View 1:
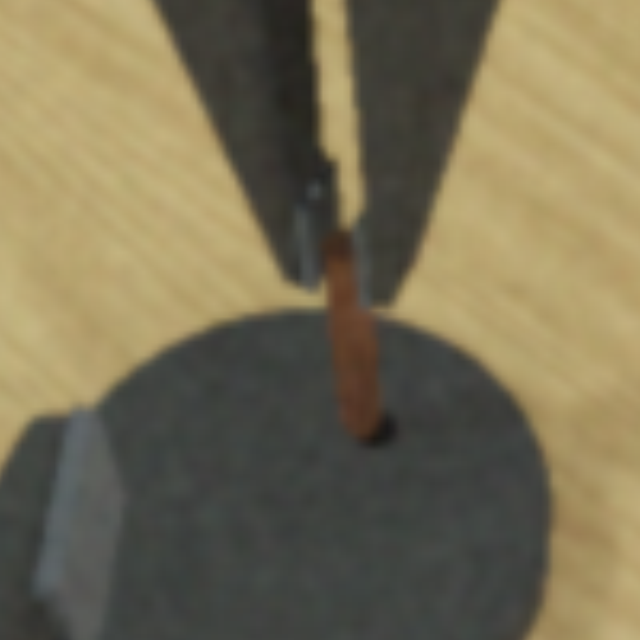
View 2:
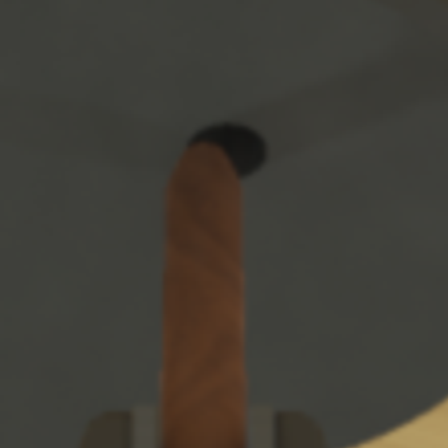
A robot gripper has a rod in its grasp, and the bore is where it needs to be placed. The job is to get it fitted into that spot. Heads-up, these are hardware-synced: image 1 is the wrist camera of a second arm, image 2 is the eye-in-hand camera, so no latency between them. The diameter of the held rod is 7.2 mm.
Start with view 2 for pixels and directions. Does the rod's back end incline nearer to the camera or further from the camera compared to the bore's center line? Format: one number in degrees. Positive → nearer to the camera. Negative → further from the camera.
4

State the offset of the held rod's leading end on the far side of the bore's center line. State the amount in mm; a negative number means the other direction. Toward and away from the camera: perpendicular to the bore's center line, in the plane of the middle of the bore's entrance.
0.8

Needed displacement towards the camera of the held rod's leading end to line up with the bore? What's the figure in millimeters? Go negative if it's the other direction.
0.8
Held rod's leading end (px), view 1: [361, 428]
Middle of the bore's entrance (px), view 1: [375, 428]
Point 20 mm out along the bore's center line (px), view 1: [366, 358]
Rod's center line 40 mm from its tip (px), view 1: [347, 265]
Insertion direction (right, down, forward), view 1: [0.00, 0.56, 0.83]
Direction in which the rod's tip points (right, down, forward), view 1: [-0.02, 0.62, 0.79]
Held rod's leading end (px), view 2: [203, 160]
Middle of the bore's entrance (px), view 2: [226, 152]
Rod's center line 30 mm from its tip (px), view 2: [203, 402]
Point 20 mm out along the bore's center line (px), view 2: [229, 316]
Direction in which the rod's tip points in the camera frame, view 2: [0.00, -0.79, 0.61]
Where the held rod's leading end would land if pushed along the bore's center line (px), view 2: [203, 158]
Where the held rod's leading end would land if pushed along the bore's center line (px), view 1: [361, 429]
